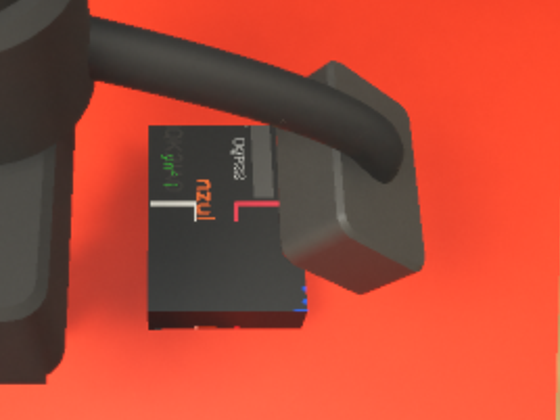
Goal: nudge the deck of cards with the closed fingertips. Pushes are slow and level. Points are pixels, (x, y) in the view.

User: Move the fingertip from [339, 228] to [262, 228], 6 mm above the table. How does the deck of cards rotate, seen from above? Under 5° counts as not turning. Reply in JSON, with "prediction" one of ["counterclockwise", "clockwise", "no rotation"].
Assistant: {"prediction": "no rotation"}
